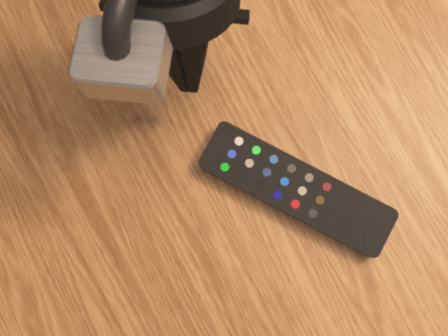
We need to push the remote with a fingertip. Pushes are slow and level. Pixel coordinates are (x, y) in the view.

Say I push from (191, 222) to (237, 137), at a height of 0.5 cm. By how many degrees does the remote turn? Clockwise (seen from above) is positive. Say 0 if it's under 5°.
27
